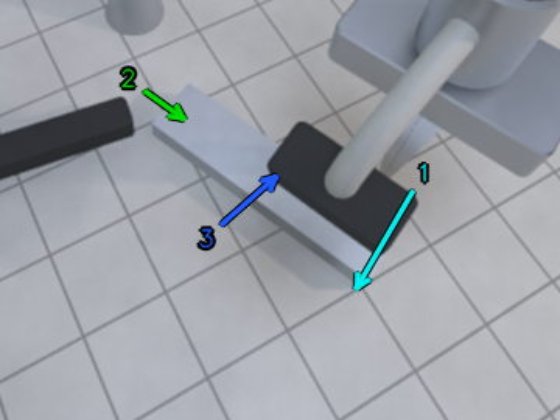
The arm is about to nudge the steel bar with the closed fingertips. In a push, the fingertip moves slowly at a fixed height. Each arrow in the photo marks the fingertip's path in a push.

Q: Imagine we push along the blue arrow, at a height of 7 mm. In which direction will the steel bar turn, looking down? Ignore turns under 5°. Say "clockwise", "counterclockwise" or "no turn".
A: no turn
